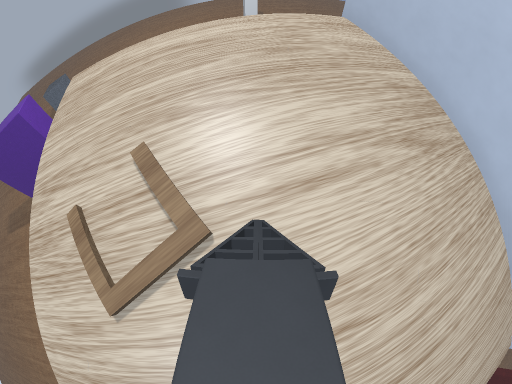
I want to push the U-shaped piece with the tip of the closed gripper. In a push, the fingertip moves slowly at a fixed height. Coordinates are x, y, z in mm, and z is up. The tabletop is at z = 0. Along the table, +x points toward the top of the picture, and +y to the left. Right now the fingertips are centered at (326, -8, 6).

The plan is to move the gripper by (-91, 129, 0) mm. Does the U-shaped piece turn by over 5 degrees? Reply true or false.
false

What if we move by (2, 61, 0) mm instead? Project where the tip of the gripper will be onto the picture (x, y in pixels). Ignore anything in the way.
(185, 222)

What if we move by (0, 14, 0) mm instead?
(240, 225)
